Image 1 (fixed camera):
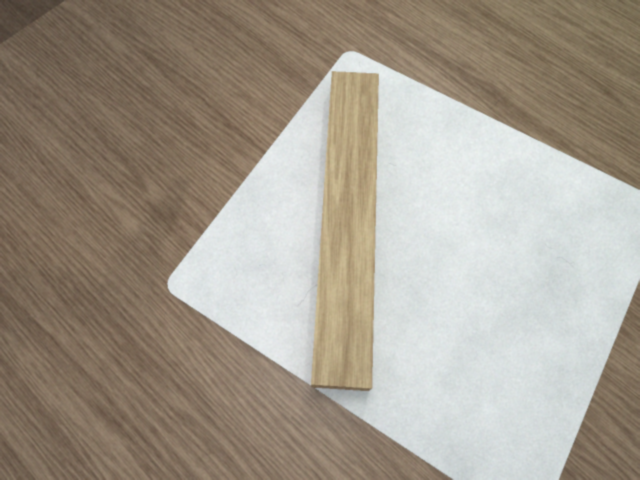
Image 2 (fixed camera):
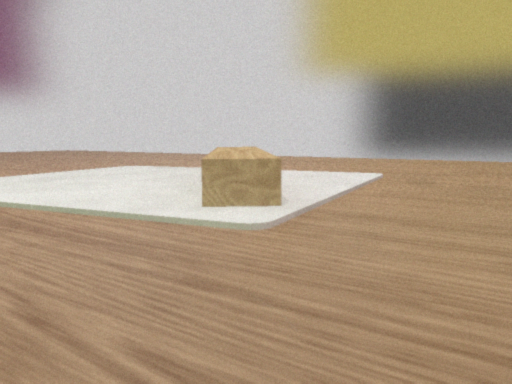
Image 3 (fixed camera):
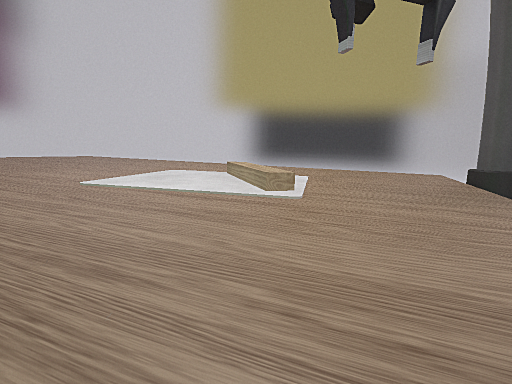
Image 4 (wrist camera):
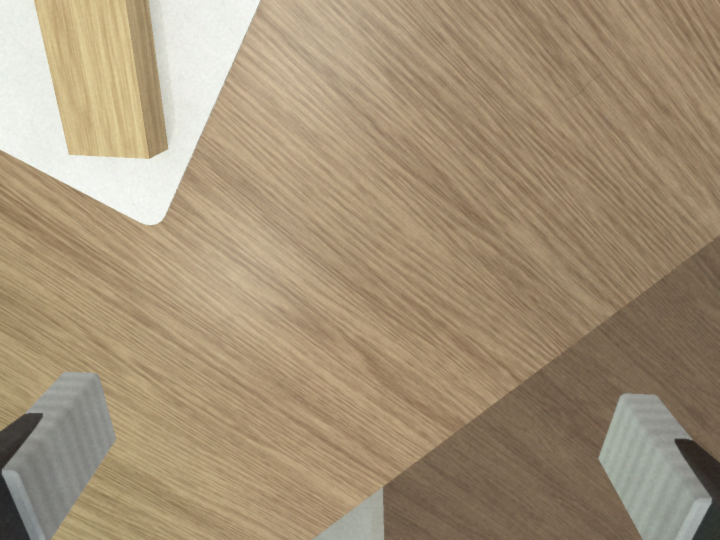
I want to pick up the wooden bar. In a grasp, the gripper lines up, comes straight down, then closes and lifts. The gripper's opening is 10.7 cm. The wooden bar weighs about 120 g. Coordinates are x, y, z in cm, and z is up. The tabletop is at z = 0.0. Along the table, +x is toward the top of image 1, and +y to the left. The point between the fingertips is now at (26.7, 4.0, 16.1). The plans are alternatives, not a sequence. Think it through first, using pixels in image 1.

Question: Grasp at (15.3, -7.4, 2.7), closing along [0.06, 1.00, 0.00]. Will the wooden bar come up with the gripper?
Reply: Open fingertips: (277, 161) and (427, 169)
Their height above the table: 2.7 cm
Way in: clear.
Between the pads: nothing. They close 0.5 cm short of it.
Answer: No

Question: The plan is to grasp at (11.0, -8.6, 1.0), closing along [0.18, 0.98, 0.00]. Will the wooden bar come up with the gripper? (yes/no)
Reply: Open fingertips: (295, 217) and (443, 241)
Their height above the table: 1.0 cm
Way in: clear.
The fingers overlap it by 1.2 cm from their tips.
Width at the pads: 3.9 cm
Once gripped, the pads press on it about 5° from head-on.
Weight: about 120 g
Center of mass: (348, 215), 0.8 cm horizontally from the middle of where it's gripped
The pads can hold that.
Answer: yes

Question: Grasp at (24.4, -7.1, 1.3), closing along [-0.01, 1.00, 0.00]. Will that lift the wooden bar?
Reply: Open fingertips: (278, 76) and (410, 75)
Their height above the table: 1.3 cm
Way in: clear.
The fingers overlap it by 0.9 cm from their tips.
Width at the pads: 3.7 cm
Once gripped, the pads press on it head-on.
Weight: about 120 g
Center of mass: (348, 215), 11.9 cm horizontally from the middle of where it's gripped
The pads can hold that.
Answer: Yes

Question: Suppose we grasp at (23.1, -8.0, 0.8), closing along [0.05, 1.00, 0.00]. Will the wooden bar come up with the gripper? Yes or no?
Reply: Open fingertips: (290, 90) and (422, 95)
Their height above the table: 0.8 cm
Way in: clear.
The fingers overlap it by 1.5 cm from their tips.
Width at the pads: 3.6 cm
Once gripped, the pads press on it head-on.
Weight: about 120 g
Center of mass: (348, 215), 11.1 cm horizontally from the middle of where it's gripped
The pads can hold that.
Answer: Yes

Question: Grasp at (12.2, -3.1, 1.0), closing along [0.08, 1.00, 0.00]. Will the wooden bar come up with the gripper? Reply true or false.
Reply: Open fingertips: (219, 209) and (366, 220)
Their height above the table: 1.0 cm
Way in: a finger hits the wooden bar at (369, 201).
Answer: false

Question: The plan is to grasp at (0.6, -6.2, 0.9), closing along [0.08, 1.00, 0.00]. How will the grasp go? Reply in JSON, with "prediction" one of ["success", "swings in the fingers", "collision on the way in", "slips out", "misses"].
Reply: Open fingertips: (253, 374) and (421, 387)
Their height above the table: 0.9 cm
Way in: clear.
The fingers overlap it by 1.3 cm from their tips.
Width at the pads: 3.7 cm
Once gripped, the pads press on it head-on.
Weight: about 120 g
Center of mass: (348, 215), 11.6 cm horizontally from the middle of where it's gripped
The pads can hold that.
Answer: {"prediction": "success"}

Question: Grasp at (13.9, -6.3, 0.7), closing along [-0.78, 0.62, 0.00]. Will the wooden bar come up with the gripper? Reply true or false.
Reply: Open fingertips: (289, 248) and (378, 147)
Their height above the table: 0.7 cm
Way in: a finger hits the wooden bar at (376, 123).
Answer: false
